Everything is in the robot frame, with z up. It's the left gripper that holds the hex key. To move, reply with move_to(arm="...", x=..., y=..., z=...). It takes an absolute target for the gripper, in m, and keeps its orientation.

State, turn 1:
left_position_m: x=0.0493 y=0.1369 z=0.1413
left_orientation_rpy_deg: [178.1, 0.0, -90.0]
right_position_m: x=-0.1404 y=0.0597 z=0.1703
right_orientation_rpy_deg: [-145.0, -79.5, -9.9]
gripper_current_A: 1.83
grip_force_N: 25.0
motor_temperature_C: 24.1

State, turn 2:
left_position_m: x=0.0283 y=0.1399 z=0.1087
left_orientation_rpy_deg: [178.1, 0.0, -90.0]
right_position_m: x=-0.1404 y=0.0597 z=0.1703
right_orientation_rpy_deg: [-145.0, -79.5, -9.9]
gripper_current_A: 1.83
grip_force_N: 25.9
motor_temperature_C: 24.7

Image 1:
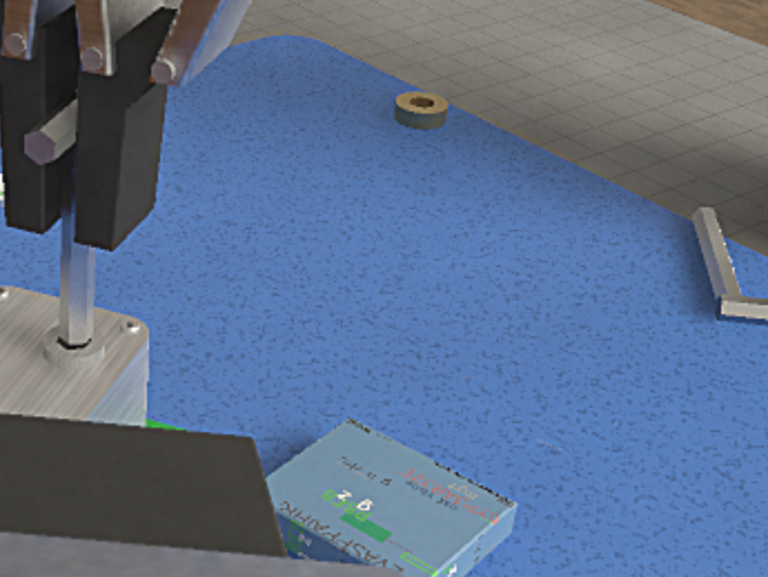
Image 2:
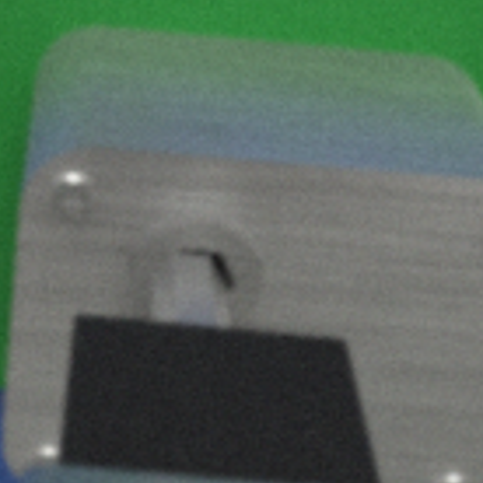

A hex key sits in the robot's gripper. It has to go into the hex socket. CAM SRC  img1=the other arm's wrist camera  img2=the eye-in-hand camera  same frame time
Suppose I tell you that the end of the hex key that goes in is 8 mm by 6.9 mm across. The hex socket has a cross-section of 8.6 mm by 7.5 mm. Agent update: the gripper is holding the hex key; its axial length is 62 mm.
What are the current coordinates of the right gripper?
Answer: x=-0.1404 y=0.0597 z=0.1703
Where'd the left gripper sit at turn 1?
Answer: x=0.0493 y=0.1369 z=0.1413
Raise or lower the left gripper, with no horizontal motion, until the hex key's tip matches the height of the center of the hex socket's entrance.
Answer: move_to(arm="left", x=0.0283, y=0.1399, z=0.1085)
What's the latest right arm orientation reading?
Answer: [-145.0, -79.5, -9.9]
